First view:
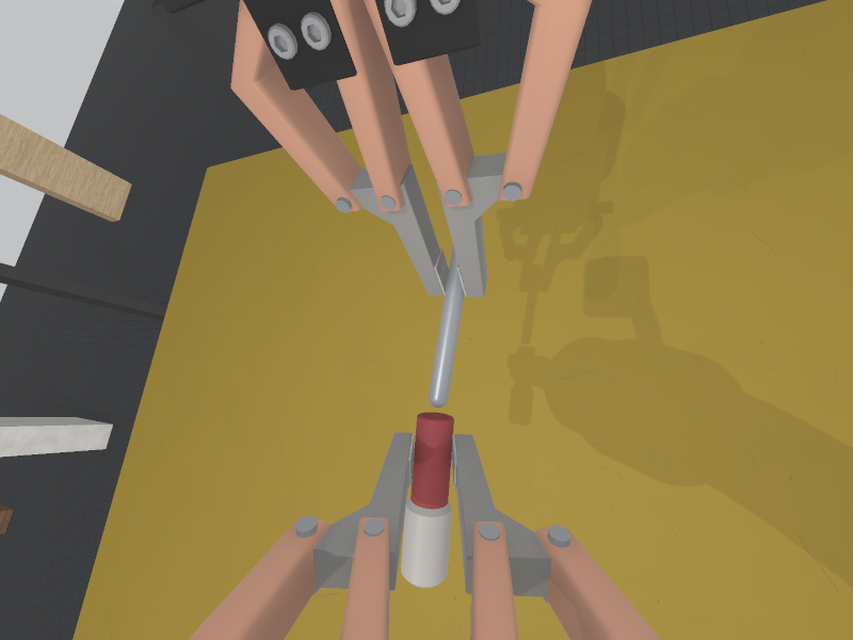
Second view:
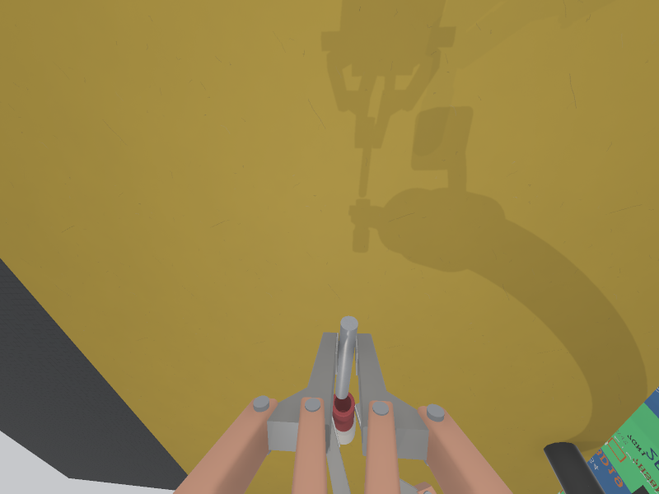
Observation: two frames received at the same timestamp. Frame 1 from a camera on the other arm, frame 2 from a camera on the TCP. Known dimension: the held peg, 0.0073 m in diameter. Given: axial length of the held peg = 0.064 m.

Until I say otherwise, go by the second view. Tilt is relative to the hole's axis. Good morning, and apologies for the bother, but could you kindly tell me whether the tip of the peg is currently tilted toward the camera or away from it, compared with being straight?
Toward
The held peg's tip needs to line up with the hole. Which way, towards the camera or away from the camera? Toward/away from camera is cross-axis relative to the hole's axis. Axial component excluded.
Towards
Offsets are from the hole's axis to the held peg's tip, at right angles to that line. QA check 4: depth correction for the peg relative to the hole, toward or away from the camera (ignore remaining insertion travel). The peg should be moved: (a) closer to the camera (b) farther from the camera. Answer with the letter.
a
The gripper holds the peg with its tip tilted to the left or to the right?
The tip is tilted to the left.
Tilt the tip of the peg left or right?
Right
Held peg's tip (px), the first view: (436, 407)
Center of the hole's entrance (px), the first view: (435, 416)
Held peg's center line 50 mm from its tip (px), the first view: (457, 276)
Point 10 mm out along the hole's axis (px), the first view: (437, 388)
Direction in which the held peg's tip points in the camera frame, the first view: [-0.16, 0.98, -0.10]
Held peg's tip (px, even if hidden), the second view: (341, 394)
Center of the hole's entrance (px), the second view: (342, 402)
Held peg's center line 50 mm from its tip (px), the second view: (347, 343)
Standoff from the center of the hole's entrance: 0.25 cm
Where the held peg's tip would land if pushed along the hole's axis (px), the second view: (341, 396)
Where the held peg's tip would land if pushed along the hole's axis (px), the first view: (436, 414)
